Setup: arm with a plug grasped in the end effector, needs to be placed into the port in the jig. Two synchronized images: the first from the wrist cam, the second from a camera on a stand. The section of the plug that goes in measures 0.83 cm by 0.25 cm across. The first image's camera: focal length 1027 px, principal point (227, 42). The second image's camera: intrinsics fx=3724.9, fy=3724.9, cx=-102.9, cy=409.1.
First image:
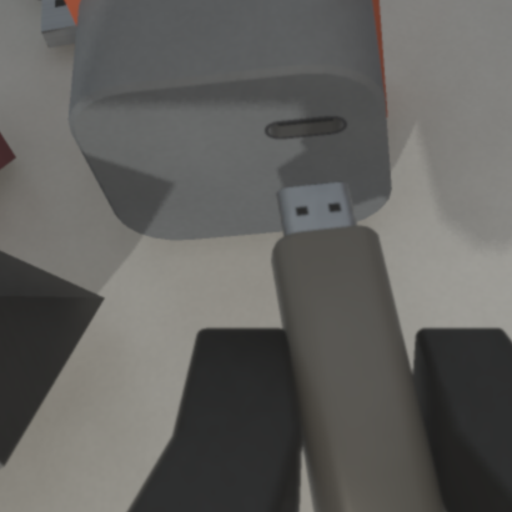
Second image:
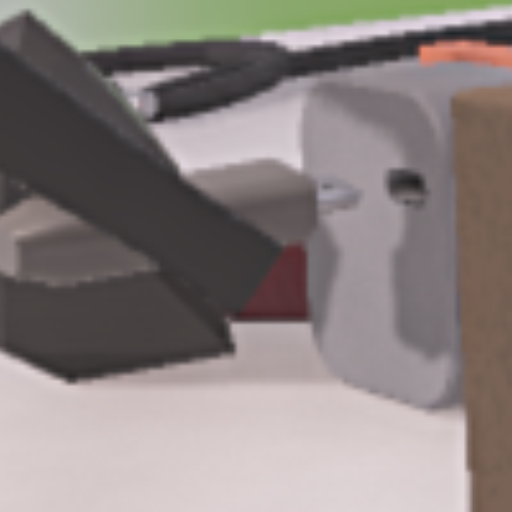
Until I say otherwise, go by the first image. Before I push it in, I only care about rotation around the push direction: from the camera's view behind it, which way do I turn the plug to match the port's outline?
Counterclockwise
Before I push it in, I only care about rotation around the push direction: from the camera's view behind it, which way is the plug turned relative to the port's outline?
Clockwise
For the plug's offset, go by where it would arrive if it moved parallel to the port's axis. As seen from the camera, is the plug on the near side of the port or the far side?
near
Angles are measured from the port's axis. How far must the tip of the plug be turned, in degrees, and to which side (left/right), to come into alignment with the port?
7 degrees, right
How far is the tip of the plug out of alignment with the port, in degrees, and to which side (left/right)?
7 degrees, left
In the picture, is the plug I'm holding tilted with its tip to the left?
Yes
